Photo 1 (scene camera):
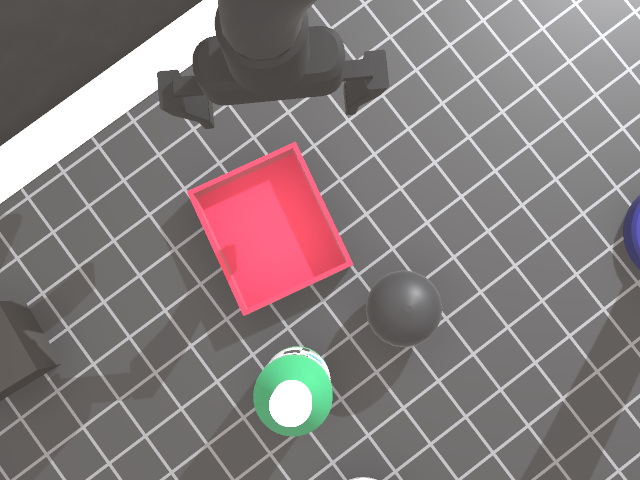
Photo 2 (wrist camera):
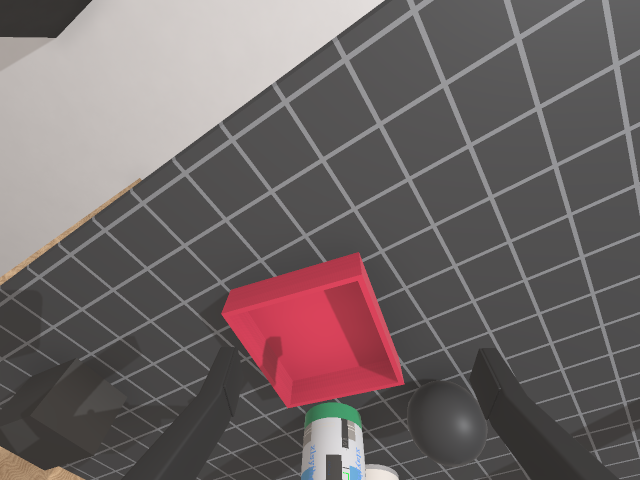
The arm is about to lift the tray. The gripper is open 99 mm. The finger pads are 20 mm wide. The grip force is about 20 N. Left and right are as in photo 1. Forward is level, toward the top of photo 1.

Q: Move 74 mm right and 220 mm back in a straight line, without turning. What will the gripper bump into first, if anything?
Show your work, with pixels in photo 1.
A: Path of the gripper's tip: [279, 109] to [379, 405]
Height above the table: 101 mm to 101 mm
After 179 mm, a finger hits the bottle at [288, 356].
Answer: The bottle
